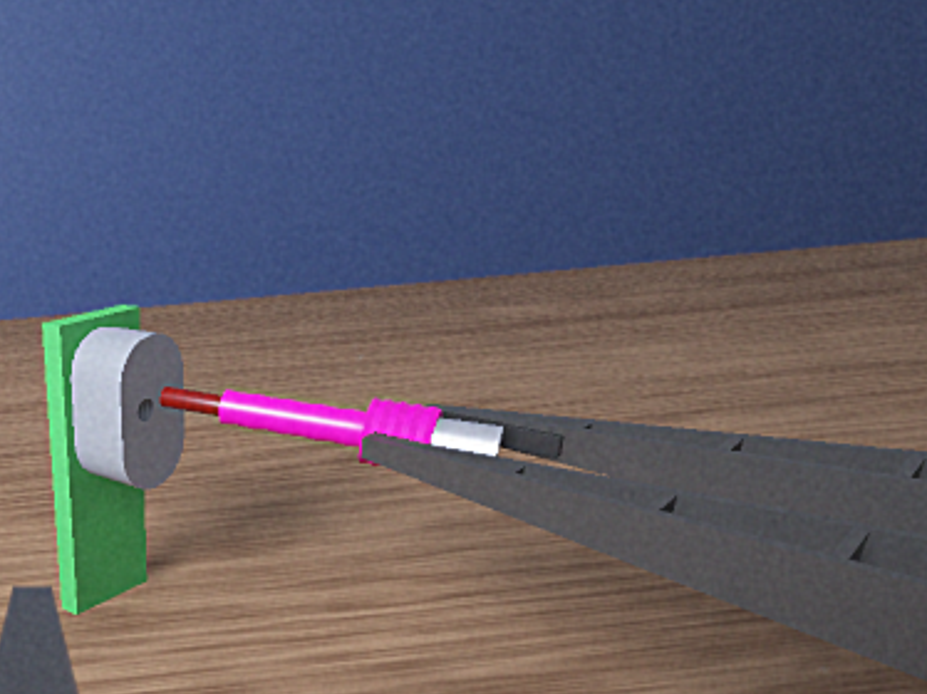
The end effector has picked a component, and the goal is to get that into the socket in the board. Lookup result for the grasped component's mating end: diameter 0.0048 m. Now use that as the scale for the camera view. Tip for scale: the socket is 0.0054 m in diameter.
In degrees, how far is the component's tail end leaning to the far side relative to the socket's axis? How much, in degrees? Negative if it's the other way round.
20
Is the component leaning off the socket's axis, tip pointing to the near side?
yes
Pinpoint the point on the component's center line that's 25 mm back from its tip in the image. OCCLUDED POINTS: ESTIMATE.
(270, 414)
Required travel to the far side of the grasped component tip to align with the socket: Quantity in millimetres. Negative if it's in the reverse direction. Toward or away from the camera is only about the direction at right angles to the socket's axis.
0.4
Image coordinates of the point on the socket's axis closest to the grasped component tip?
(161, 413)
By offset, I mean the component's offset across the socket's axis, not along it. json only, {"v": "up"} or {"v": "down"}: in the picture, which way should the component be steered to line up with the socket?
{"v": "down"}
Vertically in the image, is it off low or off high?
High
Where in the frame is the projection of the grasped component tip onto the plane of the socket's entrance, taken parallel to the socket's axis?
(148, 393)
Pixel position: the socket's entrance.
(145, 410)
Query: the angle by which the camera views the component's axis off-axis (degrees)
69
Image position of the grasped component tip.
(164, 396)
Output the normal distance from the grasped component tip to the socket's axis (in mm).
4.0
